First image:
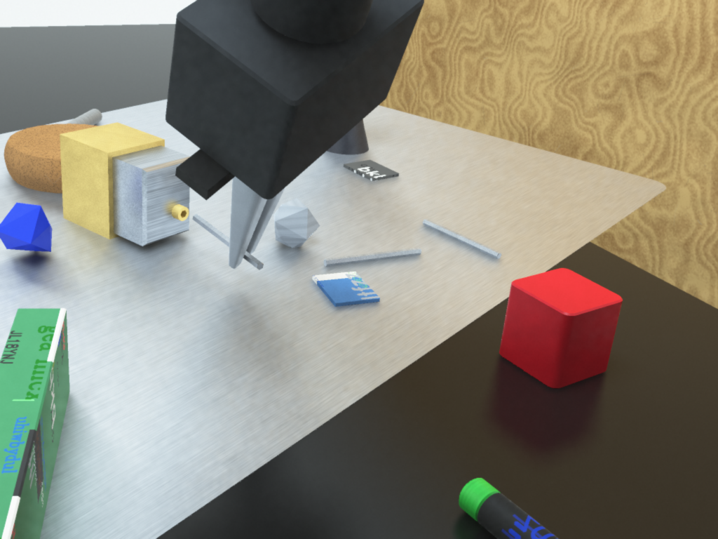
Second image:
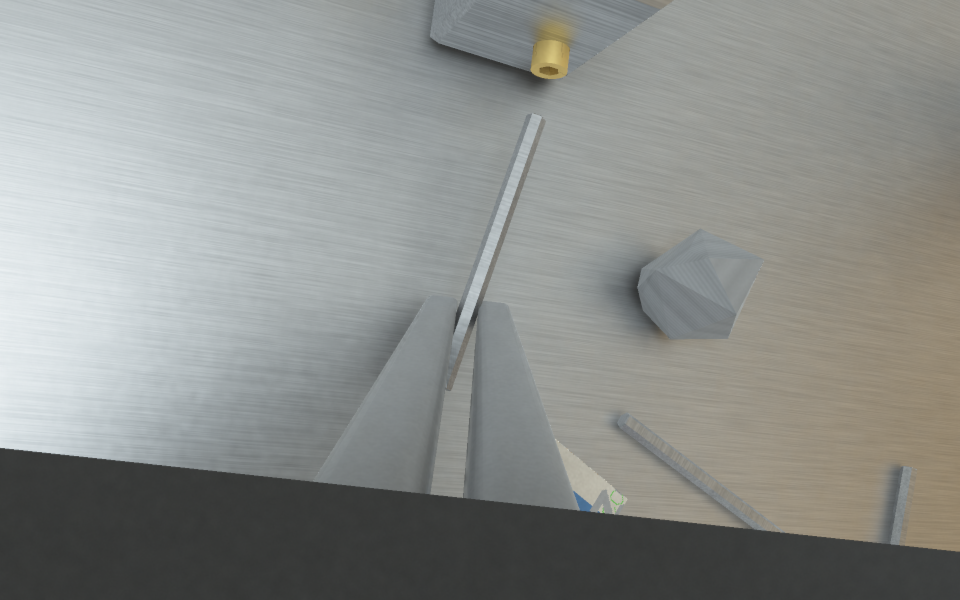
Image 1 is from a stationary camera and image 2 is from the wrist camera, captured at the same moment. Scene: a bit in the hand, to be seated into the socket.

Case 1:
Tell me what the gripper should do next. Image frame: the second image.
Swing the bit's tail end 12° right, pivoting on its tip. Roll it 22° clockwise, as seen from its tail end. Shift the bit 1.4 mm right and 3.5 mm to the far side. Then push it straight in.
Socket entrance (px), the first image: (183, 214)
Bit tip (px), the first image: (195, 217)
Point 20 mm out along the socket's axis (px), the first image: (210, 225)
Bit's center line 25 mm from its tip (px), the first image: (221, 237)
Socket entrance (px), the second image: (548, 71)
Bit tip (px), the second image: (536, 116)
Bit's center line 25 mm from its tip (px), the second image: (497, 228)
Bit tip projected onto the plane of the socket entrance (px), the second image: (543, 63)
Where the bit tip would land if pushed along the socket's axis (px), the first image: (179, 210)
